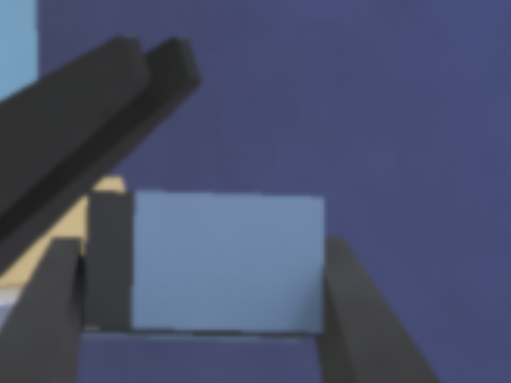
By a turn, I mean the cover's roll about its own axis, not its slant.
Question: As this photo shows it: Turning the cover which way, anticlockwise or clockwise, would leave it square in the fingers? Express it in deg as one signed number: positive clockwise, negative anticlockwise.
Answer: -1
